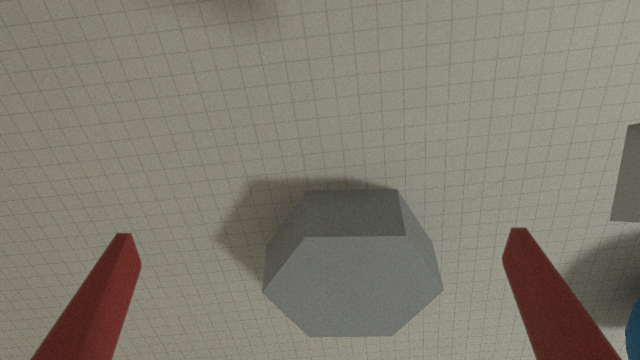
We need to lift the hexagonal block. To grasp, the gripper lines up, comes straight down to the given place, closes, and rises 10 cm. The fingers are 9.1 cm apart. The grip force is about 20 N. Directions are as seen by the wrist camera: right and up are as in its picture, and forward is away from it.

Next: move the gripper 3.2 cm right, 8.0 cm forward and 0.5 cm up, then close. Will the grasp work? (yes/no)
no

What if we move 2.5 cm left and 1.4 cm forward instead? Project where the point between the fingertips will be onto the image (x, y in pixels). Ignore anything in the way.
(228, 238)

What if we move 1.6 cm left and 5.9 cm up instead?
(258, 3)

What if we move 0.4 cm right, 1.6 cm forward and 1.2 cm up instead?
(334, 193)

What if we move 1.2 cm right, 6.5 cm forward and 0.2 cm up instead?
(353, 218)

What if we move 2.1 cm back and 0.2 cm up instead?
(321, 249)

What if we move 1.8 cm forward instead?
(321, 237)

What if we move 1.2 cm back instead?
(321, 252)
